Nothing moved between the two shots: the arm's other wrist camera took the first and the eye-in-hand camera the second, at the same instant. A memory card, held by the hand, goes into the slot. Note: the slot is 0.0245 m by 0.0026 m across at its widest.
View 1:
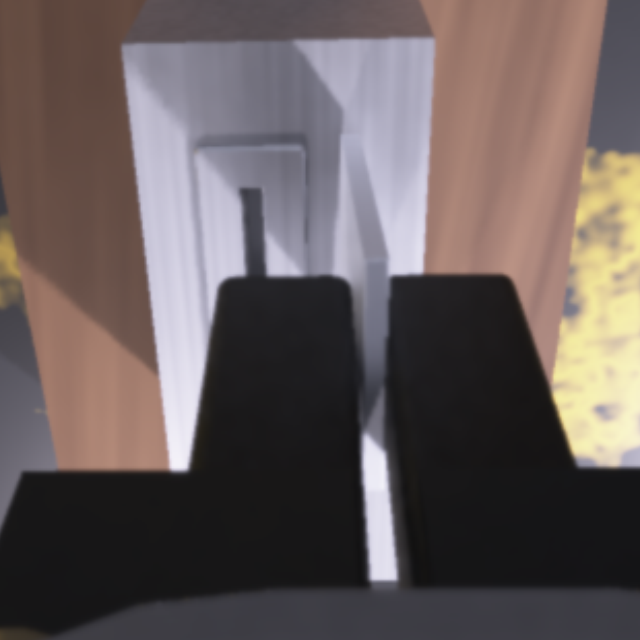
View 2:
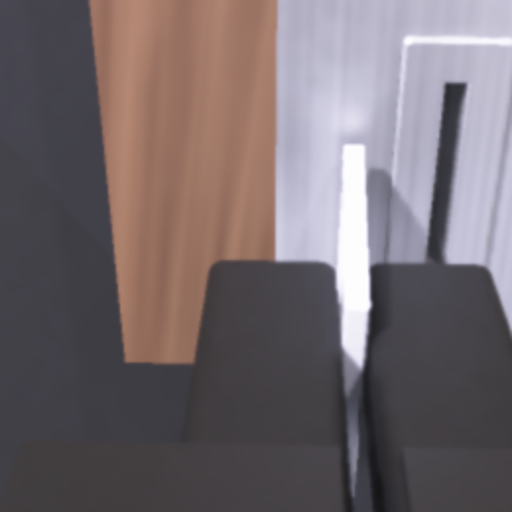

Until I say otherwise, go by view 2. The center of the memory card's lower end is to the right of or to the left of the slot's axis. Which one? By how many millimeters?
12.4 mm left
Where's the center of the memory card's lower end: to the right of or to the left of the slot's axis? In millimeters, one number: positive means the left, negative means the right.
12.4
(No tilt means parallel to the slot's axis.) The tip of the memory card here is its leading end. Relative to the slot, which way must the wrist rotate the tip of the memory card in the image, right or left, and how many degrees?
Left, 2 degrees
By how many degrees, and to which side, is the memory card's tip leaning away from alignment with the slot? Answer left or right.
2 degrees, right
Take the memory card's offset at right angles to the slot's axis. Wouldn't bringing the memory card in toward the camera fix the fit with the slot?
Yes
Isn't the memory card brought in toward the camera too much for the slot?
No
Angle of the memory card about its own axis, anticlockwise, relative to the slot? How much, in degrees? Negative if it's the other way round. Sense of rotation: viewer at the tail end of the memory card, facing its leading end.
0
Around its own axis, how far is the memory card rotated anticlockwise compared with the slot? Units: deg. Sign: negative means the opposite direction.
0
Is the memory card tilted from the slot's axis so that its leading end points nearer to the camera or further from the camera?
Nearer
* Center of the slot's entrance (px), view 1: (255, 282)
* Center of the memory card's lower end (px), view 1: (349, 233)
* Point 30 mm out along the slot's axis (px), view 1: (241, 439)
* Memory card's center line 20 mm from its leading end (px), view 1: (363, 317)
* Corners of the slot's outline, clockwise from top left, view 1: (239, 188), (262, 188), (270, 365), (249, 366)
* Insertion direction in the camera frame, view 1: [0.01, -0.52, 0.85]
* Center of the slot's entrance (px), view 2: (445, 183)
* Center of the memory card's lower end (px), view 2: (348, 233)
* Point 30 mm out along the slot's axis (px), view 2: (486, 325)
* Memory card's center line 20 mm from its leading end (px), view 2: (349, 333)
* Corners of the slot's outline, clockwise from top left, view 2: (445, 83), (468, 83), (445, 271), (424, 271)
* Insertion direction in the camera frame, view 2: [0.02, -0.54, 0.84]
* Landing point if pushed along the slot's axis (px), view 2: (348, 231)
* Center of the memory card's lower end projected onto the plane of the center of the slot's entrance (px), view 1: (348, 230)
